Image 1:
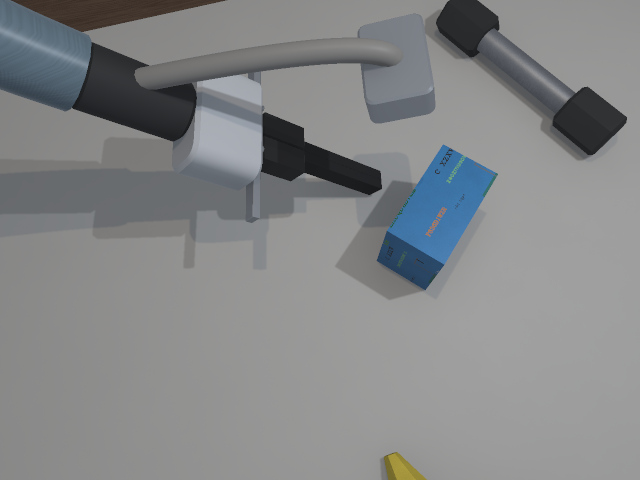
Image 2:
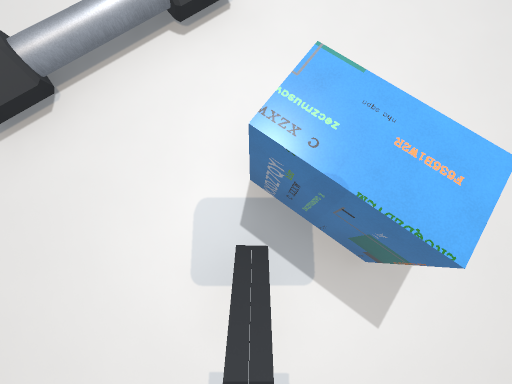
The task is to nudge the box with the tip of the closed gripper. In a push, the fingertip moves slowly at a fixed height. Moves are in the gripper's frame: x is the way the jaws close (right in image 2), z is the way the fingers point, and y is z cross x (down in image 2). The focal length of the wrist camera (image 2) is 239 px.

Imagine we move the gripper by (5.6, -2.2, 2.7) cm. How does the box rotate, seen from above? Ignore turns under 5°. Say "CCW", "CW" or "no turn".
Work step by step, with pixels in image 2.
The push goes from (251, 253) to (347, 196).
In image 2, it goes mostly right.
The center of mass is at (346, 171). Projected to the push's height, it's at (330, 185).
The push's line passes below the center of mass.
Pushing right, below the center of mass, turns it counterclockwise.
Answer: CCW
